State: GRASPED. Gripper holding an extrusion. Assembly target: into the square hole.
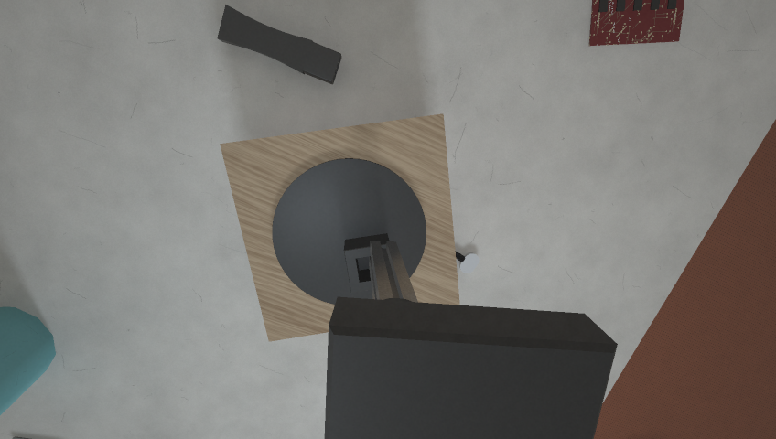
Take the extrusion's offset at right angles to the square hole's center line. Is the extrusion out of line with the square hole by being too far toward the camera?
Yes
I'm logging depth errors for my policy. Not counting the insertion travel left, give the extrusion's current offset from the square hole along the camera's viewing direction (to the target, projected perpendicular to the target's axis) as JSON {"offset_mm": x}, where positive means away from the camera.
{"offset_mm": -12.6}
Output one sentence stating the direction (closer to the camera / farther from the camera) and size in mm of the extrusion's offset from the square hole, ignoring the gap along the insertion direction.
The extrusion is 12.6 mm closer to the camera.
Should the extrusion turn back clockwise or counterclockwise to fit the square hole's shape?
counterclockwise
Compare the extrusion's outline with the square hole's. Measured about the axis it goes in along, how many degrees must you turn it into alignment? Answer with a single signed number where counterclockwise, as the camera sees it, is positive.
+11.6 degrees
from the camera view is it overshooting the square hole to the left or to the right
to the right
